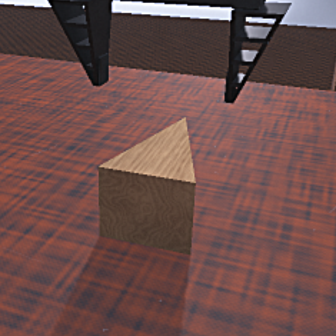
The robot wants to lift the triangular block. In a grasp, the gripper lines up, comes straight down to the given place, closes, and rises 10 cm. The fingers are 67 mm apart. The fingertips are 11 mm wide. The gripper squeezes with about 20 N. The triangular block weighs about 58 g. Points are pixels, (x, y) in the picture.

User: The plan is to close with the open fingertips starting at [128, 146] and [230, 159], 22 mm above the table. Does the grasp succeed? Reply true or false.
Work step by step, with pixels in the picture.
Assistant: Way in: clear.
The fingers overlap it by 21 mm from their tips.
Width at the pads: 9 mm
Once gripped, the pads press on it about 15° from head-on.
Weight: about 58 g
Center of mass: [159, 186], 47 mm horizontally from the middle of where it's gripped
The pads can hold that.
Answer: true
